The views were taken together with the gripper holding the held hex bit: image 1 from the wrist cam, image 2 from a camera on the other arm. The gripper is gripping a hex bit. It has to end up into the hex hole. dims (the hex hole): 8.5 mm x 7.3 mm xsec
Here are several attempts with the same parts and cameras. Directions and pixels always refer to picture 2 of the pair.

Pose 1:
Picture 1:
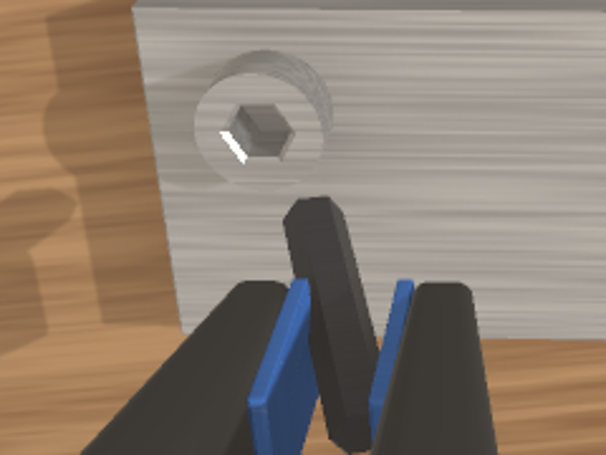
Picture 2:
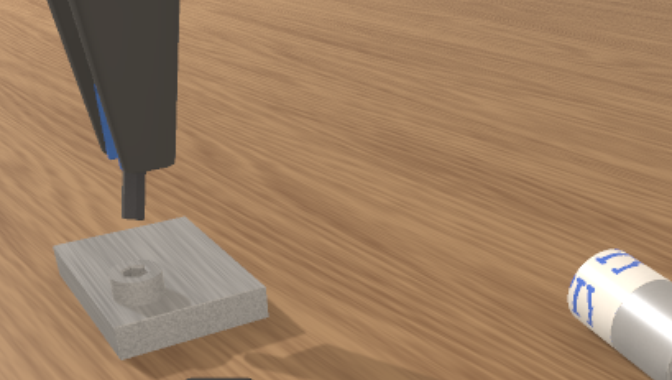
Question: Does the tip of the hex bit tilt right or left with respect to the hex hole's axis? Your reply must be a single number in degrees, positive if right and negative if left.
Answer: -11.8
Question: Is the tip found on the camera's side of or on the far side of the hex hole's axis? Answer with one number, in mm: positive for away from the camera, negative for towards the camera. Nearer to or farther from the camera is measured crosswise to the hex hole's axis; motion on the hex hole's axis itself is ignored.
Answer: 10.0
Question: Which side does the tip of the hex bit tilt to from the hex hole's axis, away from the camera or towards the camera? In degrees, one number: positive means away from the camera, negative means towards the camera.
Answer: -22.1
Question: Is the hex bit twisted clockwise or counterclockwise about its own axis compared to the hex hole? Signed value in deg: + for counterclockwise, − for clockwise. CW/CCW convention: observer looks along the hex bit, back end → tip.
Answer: -4.1
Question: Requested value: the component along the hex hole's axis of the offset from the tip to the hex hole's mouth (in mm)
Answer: 13.2

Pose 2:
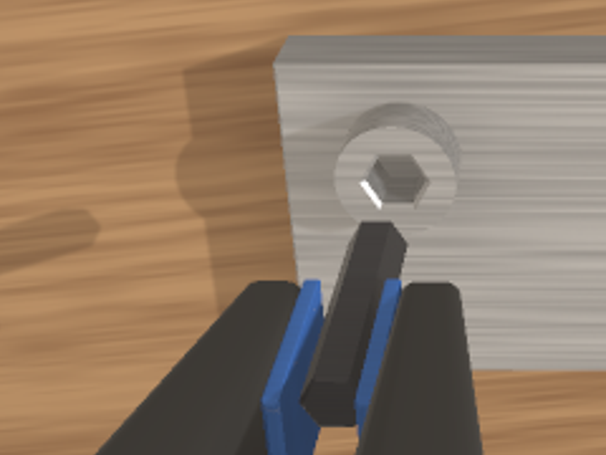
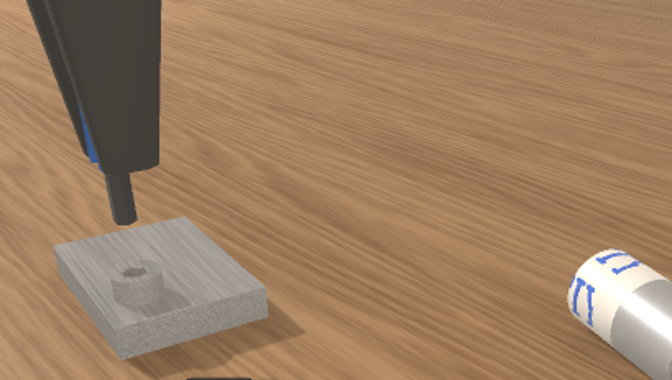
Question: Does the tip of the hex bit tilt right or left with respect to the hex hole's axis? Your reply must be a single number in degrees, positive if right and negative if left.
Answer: 0.0
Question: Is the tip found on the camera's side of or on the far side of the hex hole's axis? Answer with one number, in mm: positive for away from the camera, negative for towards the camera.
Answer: 0.0
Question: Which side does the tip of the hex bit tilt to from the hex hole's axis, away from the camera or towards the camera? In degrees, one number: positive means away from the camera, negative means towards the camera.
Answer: 0.0
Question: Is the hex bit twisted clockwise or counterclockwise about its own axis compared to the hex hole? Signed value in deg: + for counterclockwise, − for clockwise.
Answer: 0.0
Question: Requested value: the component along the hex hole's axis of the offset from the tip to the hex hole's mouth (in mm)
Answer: 16.8

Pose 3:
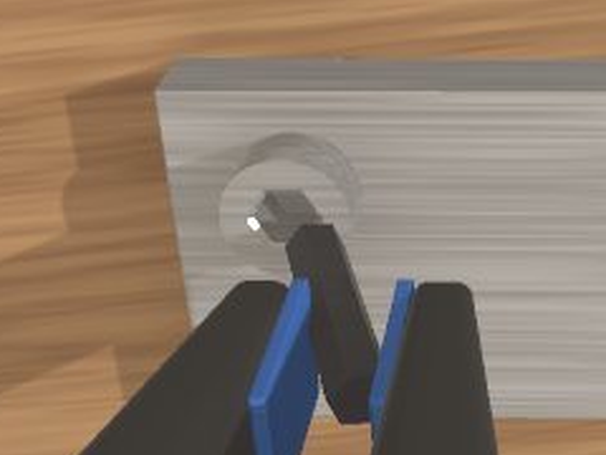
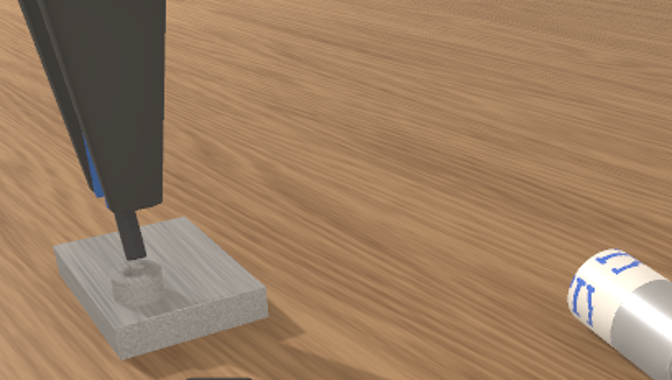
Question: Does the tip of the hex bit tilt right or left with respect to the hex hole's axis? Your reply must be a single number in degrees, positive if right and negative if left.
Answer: 4.2
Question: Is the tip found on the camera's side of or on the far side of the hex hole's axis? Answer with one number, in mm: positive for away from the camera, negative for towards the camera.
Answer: 4.4
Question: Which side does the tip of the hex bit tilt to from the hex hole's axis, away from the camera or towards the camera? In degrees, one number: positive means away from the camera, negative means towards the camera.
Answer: -18.0
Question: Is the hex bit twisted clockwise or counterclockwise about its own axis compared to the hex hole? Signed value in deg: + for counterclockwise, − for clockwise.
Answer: -10.2
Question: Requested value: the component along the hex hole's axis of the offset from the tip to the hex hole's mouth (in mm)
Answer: 2.3

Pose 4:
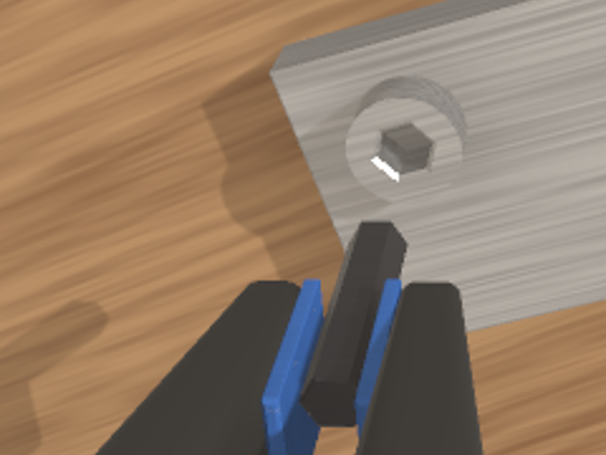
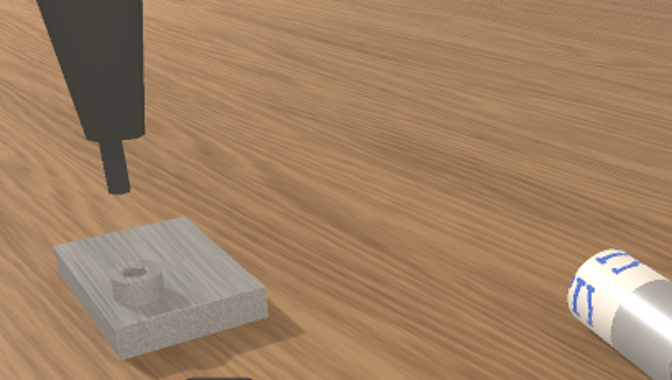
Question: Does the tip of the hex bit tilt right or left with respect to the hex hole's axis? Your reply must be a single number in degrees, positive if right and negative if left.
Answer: 0.0
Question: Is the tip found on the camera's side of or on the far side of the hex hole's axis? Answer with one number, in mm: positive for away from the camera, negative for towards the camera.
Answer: 0.0
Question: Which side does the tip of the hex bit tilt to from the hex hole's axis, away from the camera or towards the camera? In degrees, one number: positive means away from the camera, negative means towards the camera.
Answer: 0.0
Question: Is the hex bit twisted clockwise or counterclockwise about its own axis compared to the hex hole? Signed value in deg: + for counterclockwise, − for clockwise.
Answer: -16.0
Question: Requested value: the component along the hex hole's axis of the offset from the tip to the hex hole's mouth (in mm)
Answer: 26.6

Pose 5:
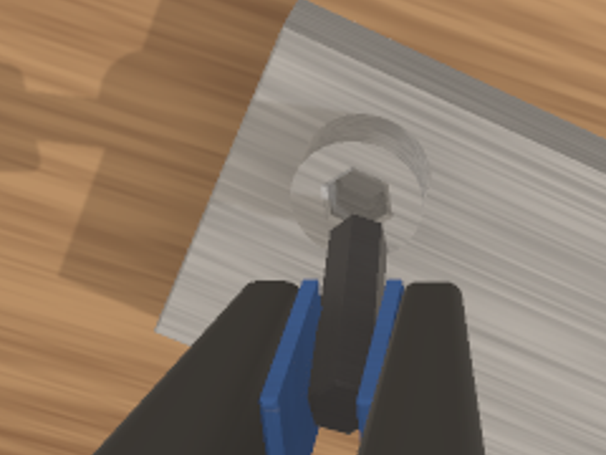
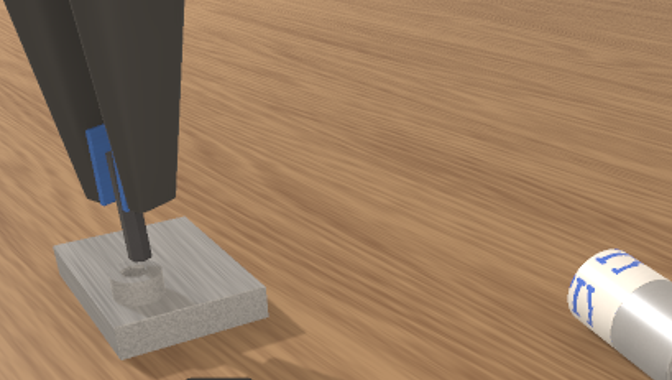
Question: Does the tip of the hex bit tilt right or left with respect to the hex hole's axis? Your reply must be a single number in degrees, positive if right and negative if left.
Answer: 1.7
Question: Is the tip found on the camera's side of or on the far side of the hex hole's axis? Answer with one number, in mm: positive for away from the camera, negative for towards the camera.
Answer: 2.8
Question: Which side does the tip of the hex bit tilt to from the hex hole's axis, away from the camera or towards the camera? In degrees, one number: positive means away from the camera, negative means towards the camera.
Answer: -5.7
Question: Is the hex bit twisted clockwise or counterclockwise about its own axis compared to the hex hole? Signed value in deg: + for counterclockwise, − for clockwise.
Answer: 3.4
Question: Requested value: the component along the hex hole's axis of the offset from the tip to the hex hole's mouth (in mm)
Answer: 2.7
